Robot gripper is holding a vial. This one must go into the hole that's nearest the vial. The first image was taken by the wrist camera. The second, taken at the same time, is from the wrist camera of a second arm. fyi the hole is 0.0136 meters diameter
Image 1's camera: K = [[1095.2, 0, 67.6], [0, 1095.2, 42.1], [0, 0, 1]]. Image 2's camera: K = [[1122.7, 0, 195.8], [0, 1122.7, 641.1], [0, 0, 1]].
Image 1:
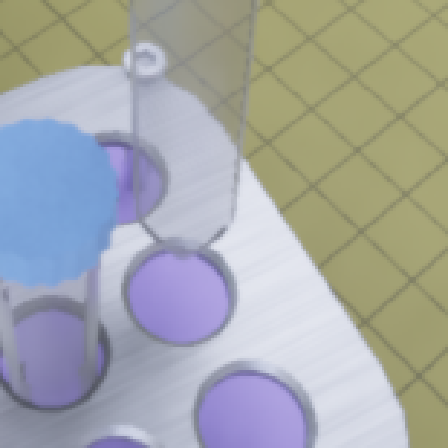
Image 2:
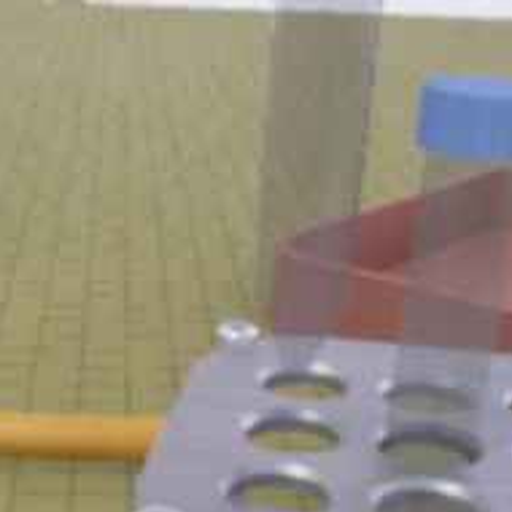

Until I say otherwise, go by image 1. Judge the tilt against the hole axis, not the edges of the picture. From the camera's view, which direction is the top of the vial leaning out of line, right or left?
Left
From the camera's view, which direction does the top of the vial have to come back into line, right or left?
Right
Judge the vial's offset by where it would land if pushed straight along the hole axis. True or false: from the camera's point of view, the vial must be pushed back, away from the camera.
False
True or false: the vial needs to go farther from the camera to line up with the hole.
False
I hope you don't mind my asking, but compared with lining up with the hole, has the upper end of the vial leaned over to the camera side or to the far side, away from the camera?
Far side
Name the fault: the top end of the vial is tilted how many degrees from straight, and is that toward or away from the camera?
4 degrees away from the camera
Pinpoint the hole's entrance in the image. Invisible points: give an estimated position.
[179, 290]
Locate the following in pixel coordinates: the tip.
[183, 250]
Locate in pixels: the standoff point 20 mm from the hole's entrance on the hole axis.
[191, 223]
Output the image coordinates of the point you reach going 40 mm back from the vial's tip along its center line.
[190, 50]
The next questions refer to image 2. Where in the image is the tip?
[294, 372]
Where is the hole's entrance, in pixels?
[293, 430]
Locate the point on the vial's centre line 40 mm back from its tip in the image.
[323, 49]
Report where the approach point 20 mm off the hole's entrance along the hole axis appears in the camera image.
[307, 289]
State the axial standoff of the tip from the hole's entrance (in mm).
9 mm
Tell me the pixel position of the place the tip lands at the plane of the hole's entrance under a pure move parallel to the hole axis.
[288, 433]
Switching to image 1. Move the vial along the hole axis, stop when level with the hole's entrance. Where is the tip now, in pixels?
[178, 279]
